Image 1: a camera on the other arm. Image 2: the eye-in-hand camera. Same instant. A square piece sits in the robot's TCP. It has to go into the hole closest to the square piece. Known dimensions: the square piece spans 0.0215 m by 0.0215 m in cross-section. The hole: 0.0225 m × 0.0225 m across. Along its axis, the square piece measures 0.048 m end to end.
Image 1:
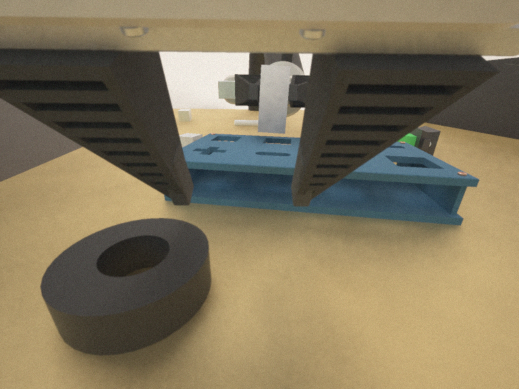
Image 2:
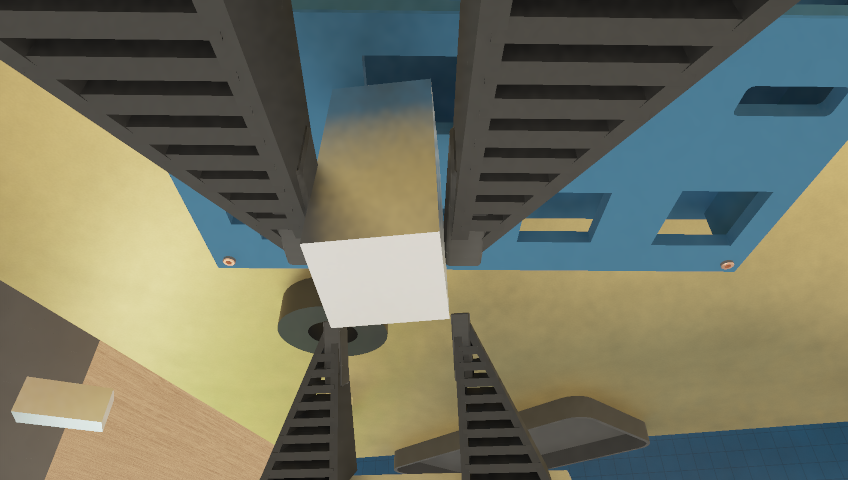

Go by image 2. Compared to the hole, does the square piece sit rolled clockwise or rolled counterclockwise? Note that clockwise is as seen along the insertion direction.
Counterclockwise

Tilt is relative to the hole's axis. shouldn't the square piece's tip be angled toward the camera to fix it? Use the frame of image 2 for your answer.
yes

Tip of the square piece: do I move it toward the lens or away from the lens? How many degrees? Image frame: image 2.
Toward the lens, 9°

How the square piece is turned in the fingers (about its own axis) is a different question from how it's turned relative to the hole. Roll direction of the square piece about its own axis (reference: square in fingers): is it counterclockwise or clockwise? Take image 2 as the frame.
Counterclockwise
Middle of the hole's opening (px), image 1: (277, 141)
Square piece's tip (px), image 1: (271, 132)
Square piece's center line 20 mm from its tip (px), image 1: (272, 107)
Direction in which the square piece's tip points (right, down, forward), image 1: [-0.06, 0.96, 0.26]
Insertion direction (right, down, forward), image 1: [-0.02, 0.91, 0.40]
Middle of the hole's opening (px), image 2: (413, 97)
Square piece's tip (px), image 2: (388, 126)
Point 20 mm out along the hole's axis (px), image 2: (412, 158)
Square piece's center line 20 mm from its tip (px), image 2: (385, 180)
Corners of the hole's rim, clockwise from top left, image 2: (361, 55), (465, 56), (458, 134), (369, 133)
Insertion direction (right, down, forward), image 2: [0.00, -0.80, 0.60]
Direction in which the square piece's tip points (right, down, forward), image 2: [-0.02, -0.70, 0.72]
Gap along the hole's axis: 7 mm
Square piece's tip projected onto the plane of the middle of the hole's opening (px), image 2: (390, 106)
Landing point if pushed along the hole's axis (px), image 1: (270, 141)
